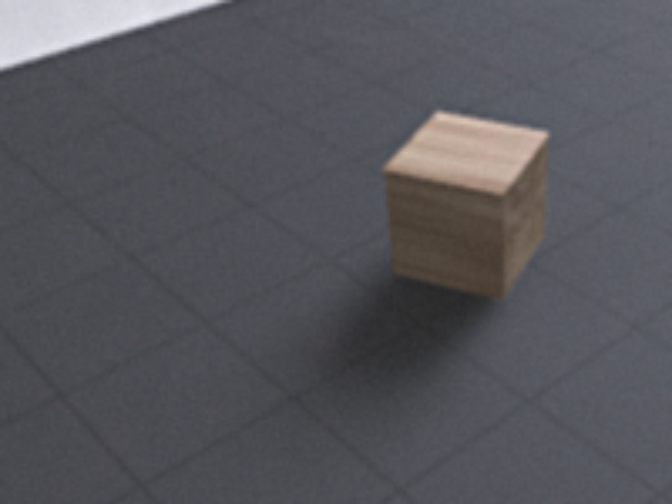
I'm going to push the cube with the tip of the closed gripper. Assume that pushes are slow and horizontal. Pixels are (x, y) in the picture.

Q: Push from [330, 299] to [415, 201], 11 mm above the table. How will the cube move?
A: It slides, and turns clockwise by about 40° (seen from above).
